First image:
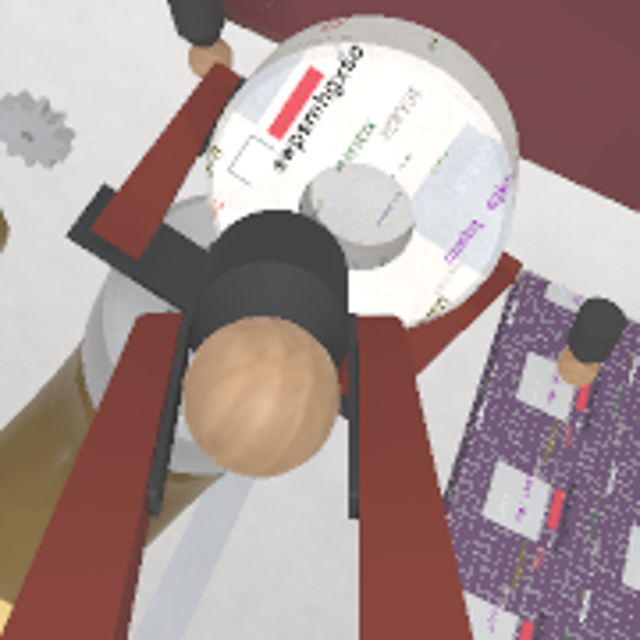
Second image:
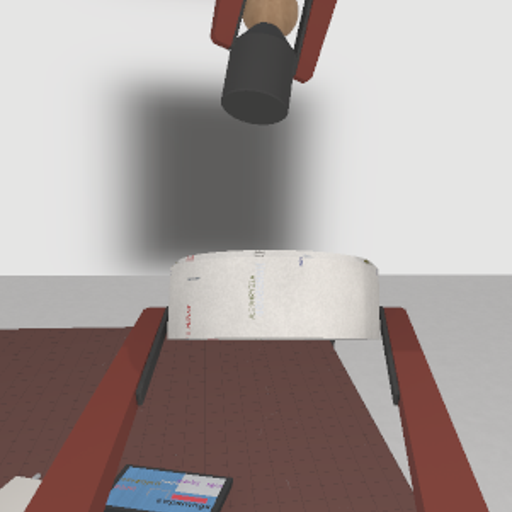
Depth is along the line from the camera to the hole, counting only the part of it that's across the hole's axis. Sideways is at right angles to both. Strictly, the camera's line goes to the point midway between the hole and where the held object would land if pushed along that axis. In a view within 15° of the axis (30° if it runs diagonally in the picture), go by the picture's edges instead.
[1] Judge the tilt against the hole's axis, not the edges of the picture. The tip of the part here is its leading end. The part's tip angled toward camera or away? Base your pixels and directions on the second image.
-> toward
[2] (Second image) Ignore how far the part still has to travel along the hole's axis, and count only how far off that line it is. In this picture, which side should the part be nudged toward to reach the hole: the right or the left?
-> It should be nudged toward the right.
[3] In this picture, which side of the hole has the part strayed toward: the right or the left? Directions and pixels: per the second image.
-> It has strayed toward the left.
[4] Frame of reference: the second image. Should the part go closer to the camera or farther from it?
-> Closer
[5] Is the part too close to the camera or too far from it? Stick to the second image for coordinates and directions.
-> Too far
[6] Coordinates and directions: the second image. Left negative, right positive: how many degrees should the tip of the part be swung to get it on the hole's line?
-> 7°
